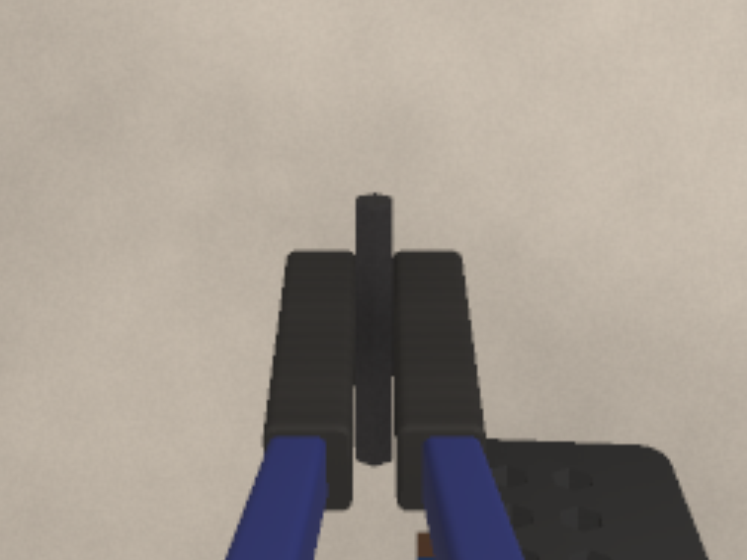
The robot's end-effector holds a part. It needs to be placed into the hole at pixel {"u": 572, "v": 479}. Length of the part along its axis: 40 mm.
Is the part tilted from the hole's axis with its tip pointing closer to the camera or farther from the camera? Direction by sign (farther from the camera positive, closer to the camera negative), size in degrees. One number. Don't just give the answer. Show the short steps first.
Tip at (374, 456)
30 mm back along its center line: (374, 263)
If it were straight, that would be at (377, 258)
The difference has a component of 4.9 px closer to the camera
At about 2.51 px/mm, that's 4.9 / 2.51 = 2.0 mm
Its back end leans asin(2.0 / 30) = 4° that way, so its tip points farther from the camera
Answer: 4
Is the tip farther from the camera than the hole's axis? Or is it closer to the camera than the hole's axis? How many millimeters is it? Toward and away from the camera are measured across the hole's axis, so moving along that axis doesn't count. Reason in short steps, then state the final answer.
Tip at (374, 456), hole at (572, 479)
Gap along the axis ≈ 4.1 mm
Pushed straight in, it lands at (373, 482)
Its miss has a component of 17.0 px closer to the camera
Scale that way ≈ 3.6 px/mm
Offset = 17.0 / 3.6 = 4.7 mm
Answer: Closer, 4.7 mm
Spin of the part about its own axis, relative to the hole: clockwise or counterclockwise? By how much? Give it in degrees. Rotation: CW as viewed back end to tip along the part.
Can't tell exactly from this view: somewhere between 20 degrees clockwise and 12 degrees counterclockwise. I'd look again from closer, or from another side.
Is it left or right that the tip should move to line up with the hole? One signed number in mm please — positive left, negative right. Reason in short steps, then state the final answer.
Tip at (374, 456), hole at (572, 479)
Gap along the axis ≈ 4.1 mm
Pushed straight in, it lands at (373, 482)
Its miss has a component of 198.5 px left
Scale that way ≈ 6.77 px/mm
Offset = 198.5 / 6.77 = 29.3 mm
Answer: -29.3
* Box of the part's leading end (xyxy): [356, 445, 392, 468]
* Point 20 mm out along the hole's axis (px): (576, 349)
